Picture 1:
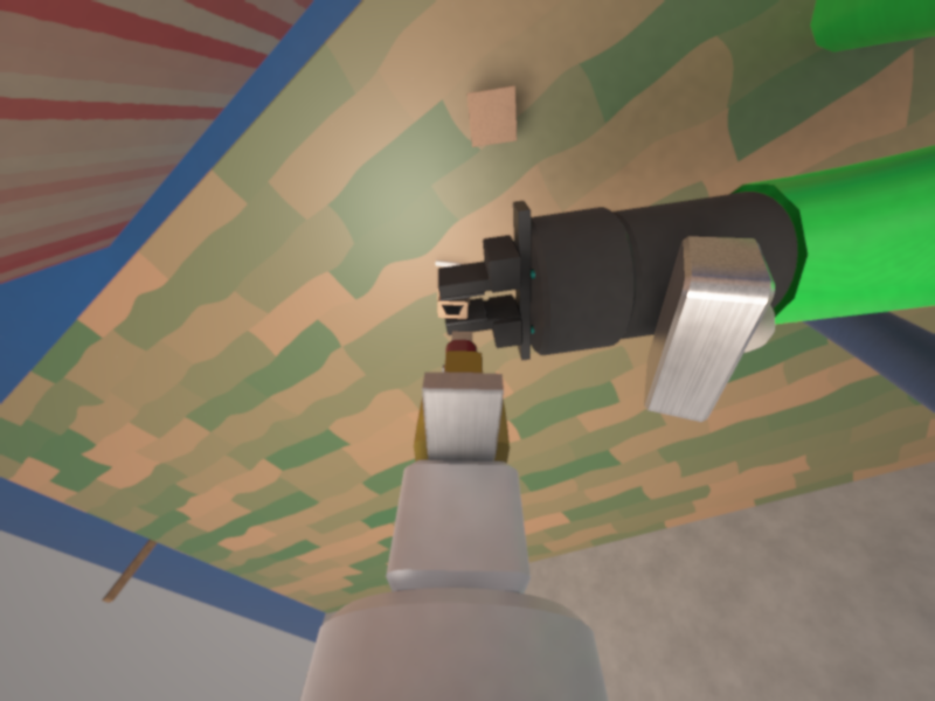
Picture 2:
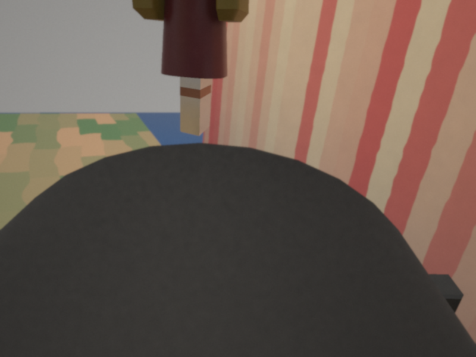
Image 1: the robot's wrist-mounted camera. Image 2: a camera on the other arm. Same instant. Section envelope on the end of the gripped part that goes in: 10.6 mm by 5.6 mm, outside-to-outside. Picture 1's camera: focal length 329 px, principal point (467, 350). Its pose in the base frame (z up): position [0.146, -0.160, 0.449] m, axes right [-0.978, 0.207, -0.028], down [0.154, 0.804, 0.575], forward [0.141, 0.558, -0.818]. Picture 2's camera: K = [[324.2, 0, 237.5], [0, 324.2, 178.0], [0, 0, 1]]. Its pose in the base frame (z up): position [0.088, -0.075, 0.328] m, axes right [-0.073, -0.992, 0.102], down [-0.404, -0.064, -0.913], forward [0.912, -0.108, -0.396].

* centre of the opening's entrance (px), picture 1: (452, 310)
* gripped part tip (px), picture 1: (462, 335)
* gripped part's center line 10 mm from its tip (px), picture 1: (461, 347)
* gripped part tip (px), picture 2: (194, 129)
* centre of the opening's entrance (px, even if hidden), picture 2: (224, 171)
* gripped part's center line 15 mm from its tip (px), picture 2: (195, 70)
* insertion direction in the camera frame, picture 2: [-0.02, 0.92, 0.39]
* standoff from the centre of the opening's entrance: 14 mm
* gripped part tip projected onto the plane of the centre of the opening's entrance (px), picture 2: (195, 177)
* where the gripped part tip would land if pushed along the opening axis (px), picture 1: (463, 320)
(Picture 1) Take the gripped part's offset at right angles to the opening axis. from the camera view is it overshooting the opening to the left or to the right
to the right
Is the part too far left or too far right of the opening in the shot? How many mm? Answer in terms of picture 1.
Right, 6 mm
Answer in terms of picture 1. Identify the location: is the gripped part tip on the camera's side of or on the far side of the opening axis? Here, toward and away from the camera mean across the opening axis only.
far side
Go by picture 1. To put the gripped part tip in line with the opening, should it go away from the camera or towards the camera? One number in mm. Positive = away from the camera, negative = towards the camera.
-6
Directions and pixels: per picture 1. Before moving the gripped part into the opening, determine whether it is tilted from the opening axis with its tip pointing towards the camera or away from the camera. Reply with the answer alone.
away
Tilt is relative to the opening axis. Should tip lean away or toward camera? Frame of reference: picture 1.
toward
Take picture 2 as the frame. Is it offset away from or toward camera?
Toward
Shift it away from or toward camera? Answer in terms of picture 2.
Away
